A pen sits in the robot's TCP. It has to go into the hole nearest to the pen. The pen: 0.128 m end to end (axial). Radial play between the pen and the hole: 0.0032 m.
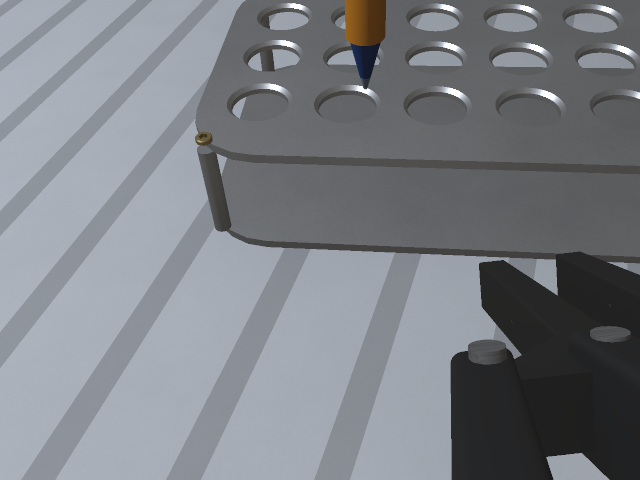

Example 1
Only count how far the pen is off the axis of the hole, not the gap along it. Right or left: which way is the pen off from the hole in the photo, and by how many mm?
Right, 5.0 mm

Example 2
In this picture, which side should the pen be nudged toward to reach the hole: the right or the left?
It should be nudged toward the left.

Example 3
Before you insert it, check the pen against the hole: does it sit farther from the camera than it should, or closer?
Closer
